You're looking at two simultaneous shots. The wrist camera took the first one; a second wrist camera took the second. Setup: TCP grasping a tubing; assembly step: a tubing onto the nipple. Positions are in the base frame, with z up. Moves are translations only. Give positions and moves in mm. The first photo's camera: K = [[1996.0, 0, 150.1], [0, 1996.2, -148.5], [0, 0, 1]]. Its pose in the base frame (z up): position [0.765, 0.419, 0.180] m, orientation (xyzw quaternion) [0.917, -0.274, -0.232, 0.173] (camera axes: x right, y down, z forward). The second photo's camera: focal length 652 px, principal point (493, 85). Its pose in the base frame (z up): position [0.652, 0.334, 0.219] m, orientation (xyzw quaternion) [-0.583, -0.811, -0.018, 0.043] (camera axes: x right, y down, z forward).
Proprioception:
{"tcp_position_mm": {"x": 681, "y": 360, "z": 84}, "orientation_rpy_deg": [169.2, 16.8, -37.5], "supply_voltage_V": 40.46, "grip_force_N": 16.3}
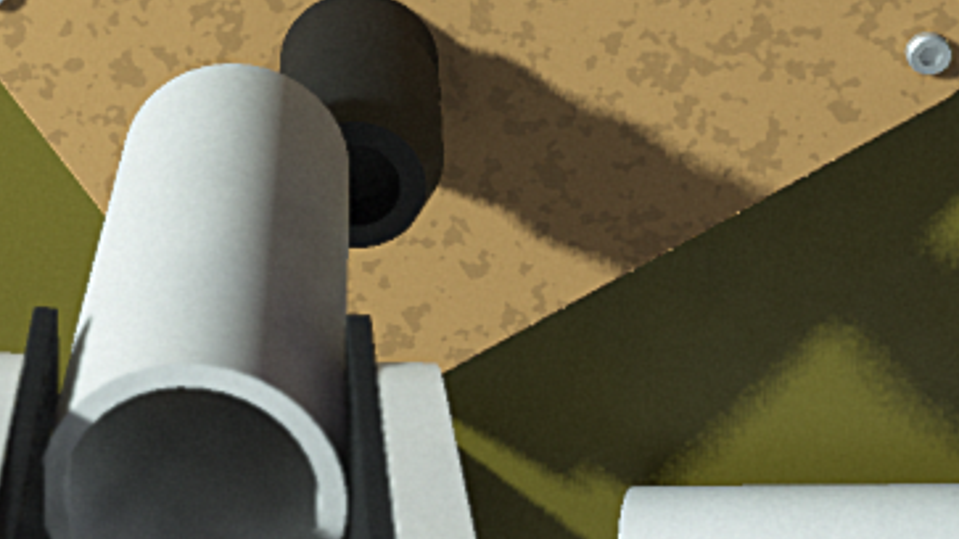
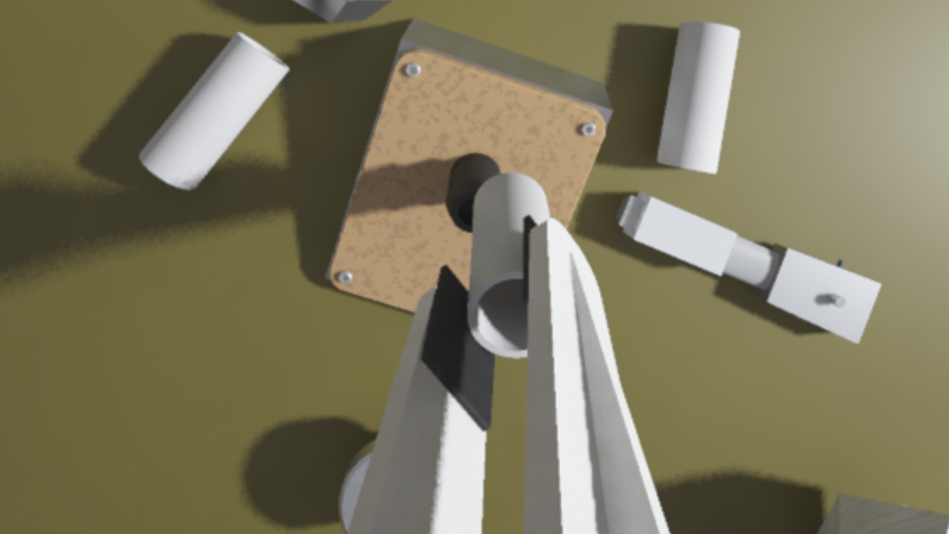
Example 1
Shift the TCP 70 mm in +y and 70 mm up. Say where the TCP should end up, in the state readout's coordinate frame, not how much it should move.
{"x": 681, "y": 430, "z": 154}
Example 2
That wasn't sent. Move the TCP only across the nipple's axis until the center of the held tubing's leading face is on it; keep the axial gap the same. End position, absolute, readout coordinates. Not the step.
{"x": 687, "y": 352, "z": 82}
